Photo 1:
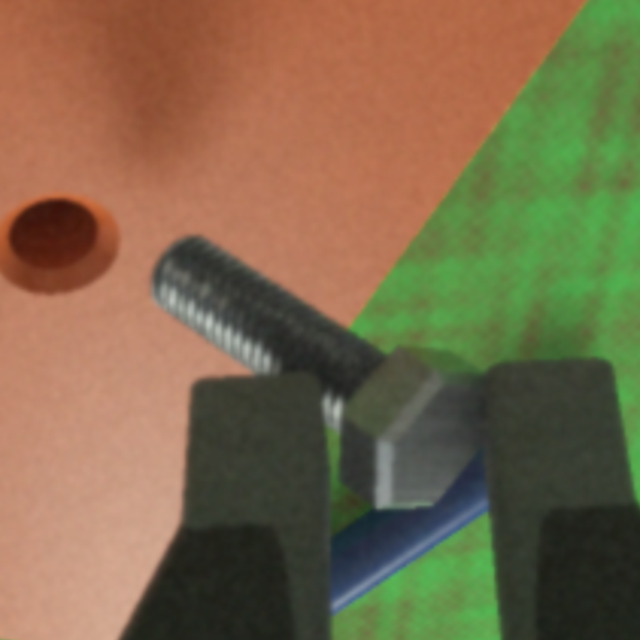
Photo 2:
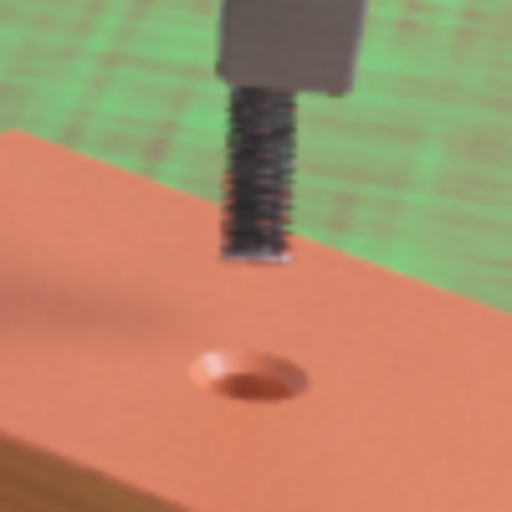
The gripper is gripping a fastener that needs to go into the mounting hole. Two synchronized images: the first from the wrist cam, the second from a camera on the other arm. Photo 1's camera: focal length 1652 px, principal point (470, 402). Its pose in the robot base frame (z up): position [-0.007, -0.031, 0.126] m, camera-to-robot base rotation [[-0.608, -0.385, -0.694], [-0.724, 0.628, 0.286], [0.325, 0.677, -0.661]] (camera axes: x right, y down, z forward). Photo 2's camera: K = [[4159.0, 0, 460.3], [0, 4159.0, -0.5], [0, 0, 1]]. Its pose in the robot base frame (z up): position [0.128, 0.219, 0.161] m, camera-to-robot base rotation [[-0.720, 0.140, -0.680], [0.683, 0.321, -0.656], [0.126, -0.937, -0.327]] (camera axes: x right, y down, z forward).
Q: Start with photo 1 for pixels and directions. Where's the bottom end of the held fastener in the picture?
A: (181, 271)

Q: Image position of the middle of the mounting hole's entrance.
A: (56, 245)

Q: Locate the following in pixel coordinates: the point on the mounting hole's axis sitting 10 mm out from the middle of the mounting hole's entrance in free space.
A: (81, 338)

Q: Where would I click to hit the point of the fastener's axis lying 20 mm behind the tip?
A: (383, 407)

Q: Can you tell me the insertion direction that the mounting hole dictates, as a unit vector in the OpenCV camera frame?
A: [-0.33, -0.68, 0.66]

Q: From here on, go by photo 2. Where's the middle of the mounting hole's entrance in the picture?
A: (250, 375)

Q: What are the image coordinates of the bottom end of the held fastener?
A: (254, 262)

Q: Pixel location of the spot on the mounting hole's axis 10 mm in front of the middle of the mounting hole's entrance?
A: (265, 251)

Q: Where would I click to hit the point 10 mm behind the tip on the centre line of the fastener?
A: (261, 130)

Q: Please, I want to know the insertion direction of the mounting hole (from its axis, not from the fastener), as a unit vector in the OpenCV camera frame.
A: [-0.13, 0.94, 0.33]

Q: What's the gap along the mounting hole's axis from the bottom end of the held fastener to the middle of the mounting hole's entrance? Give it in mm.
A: 5.8 mm

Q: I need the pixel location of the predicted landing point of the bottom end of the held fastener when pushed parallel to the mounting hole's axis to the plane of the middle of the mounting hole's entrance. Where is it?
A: (246, 332)

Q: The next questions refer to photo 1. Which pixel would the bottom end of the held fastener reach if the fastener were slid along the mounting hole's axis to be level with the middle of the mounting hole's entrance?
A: (164, 220)

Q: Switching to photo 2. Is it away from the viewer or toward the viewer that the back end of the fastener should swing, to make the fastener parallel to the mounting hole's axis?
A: toward

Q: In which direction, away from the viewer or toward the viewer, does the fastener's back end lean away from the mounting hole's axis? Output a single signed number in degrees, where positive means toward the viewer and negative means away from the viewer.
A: -27
